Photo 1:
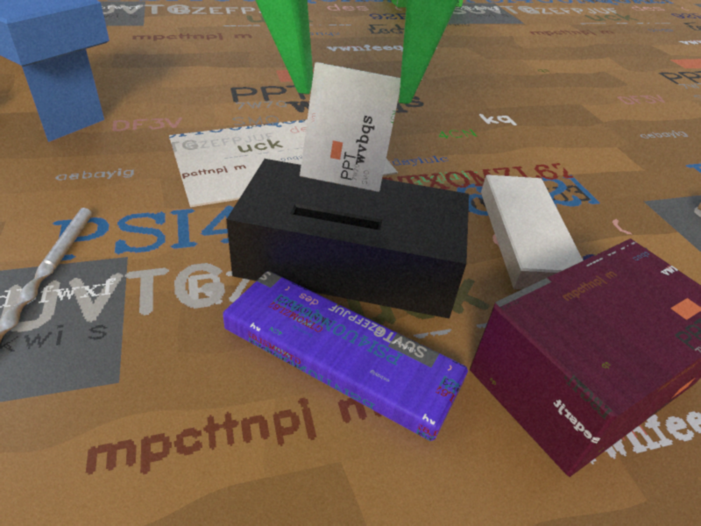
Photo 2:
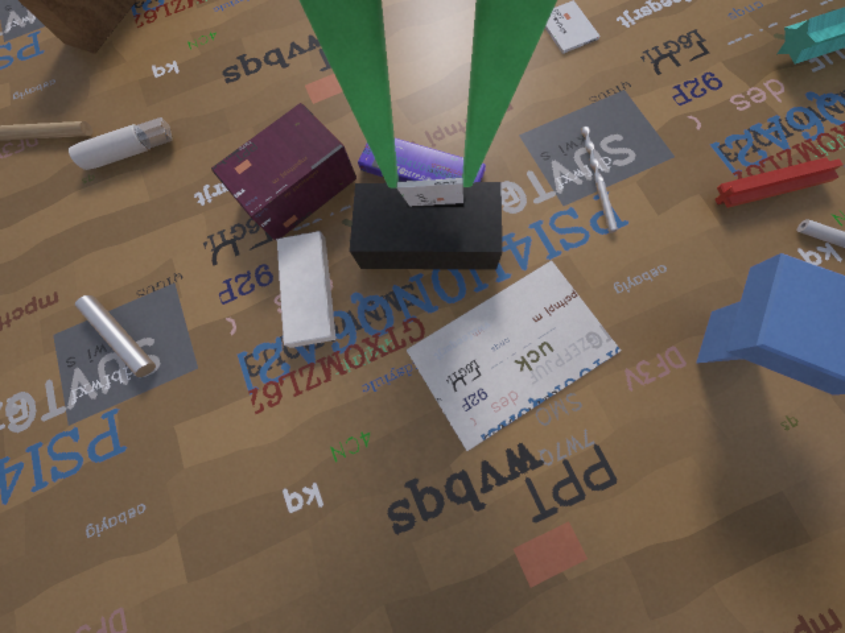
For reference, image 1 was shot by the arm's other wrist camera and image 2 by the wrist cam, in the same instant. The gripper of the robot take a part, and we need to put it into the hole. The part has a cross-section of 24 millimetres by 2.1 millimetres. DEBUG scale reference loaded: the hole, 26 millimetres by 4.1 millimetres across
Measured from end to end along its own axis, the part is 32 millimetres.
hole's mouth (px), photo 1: (336, 216)
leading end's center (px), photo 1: (339, 183)
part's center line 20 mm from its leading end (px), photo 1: (351, 115)
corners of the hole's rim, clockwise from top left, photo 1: (296, 205), (380, 220), (378, 228), (292, 213)
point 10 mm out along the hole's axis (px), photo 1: (338, 189)
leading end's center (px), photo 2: (436, 202)
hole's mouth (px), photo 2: (435, 202)
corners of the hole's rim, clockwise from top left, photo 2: (408, 198), (463, 198), (463, 206), (408, 206)
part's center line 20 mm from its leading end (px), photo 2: (432, 191)
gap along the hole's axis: 8.6 mm
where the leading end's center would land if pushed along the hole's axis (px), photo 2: (436, 211)
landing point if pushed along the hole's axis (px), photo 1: (338, 206)
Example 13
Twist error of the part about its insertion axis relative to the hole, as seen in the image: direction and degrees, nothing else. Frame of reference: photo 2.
counterclockwise 2°
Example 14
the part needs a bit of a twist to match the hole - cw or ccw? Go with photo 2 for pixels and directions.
cw
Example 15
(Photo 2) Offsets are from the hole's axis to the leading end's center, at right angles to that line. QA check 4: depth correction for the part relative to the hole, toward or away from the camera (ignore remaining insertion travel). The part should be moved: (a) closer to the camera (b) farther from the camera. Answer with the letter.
b
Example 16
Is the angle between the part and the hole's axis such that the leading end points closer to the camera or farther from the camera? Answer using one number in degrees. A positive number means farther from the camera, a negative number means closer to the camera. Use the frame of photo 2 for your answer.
18
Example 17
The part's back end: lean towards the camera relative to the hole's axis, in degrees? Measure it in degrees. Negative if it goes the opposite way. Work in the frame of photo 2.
18
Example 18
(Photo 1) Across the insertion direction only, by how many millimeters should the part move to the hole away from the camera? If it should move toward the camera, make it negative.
-5.1 mm
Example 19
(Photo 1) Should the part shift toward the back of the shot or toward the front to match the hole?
Toward the front
